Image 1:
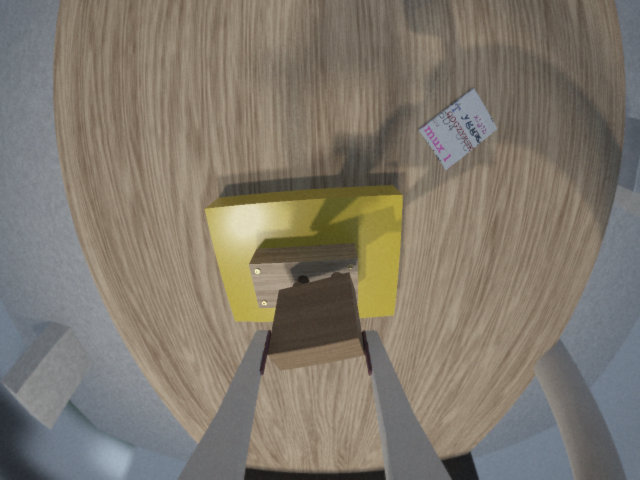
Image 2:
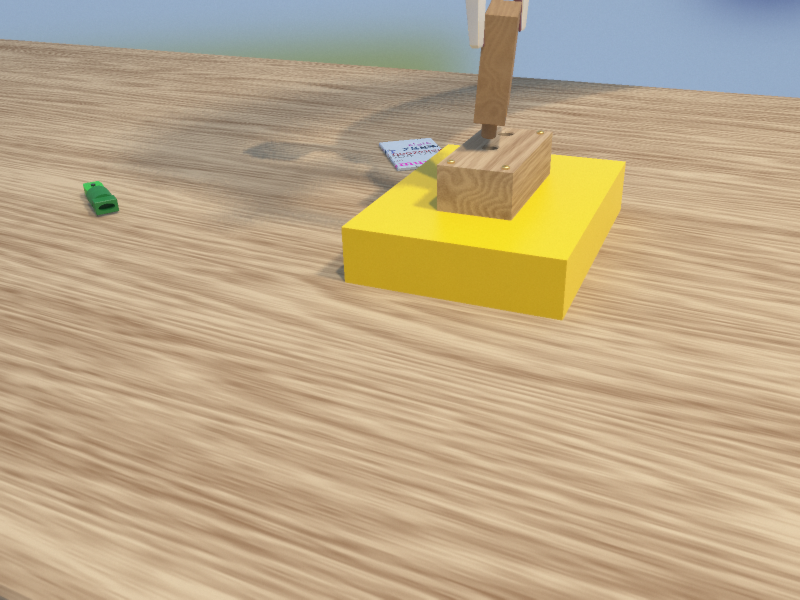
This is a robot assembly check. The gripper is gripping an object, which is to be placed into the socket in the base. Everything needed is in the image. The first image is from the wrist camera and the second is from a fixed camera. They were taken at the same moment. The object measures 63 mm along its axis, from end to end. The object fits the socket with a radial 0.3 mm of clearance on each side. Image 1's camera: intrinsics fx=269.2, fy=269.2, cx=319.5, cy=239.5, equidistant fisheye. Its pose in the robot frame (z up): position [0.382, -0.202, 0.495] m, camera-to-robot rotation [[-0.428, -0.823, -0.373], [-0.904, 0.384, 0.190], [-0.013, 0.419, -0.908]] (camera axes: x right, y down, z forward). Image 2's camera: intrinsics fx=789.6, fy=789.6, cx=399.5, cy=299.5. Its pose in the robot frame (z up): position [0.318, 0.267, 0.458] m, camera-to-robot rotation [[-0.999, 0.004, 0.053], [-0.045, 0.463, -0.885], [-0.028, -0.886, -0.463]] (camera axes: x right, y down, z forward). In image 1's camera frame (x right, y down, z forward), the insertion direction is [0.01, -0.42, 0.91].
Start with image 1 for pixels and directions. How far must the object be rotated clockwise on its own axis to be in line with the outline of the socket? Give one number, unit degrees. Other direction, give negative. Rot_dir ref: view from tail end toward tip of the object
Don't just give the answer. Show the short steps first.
Across its tip, its midline runs from [293, 287] to [342, 274]
Matched to the socket, that would run from [291, 282] to [343, 279]
So it's rolled about 14° counterclockwise
=> 14
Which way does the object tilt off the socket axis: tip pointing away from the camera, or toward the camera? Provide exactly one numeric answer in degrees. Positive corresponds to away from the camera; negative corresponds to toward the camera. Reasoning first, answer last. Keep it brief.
Tip at [317, 281]
50 mm back along its center line: [316, 338]
If it were straight, that would be at [315, 332]
The difference has a component of 5.7 px away from the camera
At about 1.29 px/mm, that's 5.7 / 1.29 = 4.4 mm
Its tail end leans asin(4.4 / 50) = 5° that way, so its tip points toward the camera
=> -5
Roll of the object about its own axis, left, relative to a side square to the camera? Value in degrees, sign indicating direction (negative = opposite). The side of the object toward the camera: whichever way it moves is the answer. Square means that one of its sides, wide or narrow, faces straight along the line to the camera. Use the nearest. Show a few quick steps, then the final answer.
Across its tip, its midline runs from [293, 287] to [342, 274]
Square to the camera, that would run from [291, 280] to [343, 281]
So it's rolled about 19° left
=> 19
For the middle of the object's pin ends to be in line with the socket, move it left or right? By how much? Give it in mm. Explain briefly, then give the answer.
Tip at [317, 281], socket at [322, 280]
Gap along the axis ≈ 6.5 mm
Pushed straight in, it lands at [317, 276]
Its miss has a component of 5.1 px left
Scale that way ≈ 1.42 px/mm
Offset = 5.1 / 1.42 = 3.6 mm
=> right, 3.6 mm
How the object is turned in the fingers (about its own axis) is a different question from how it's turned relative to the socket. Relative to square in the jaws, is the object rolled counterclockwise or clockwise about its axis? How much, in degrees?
counterclockwise, 18 deg
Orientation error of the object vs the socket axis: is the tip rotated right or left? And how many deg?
left, 1 deg
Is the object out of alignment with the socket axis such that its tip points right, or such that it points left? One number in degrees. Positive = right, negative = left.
-1
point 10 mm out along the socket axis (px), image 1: [322, 288]
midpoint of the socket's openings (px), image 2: [498, 140]
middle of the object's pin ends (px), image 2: [490, 129]
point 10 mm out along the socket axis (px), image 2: [498, 122]
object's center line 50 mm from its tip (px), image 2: [501, 33]
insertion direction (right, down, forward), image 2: [0.03, 0.89, 0.46]
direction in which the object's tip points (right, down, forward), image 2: [-0.06, 0.87, 0.49]
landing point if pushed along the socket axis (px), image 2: [489, 141]
